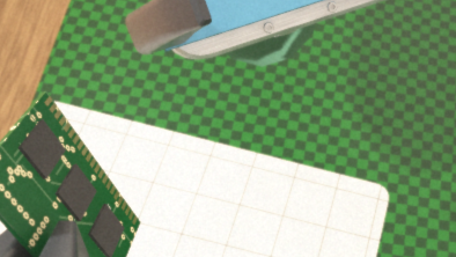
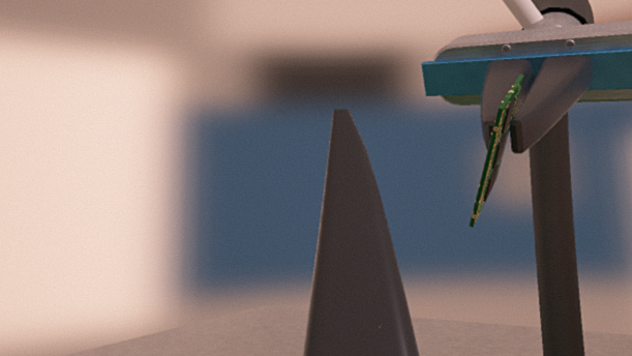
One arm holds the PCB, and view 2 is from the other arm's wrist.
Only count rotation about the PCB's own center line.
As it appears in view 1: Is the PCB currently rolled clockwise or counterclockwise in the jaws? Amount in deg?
Counterclockwise, 18°
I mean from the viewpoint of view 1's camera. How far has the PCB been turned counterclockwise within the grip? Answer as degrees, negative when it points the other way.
18
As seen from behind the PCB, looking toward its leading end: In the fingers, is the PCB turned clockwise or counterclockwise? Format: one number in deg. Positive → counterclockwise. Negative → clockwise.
18
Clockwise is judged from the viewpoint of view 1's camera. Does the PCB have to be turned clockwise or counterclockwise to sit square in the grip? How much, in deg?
Clockwise, 18°
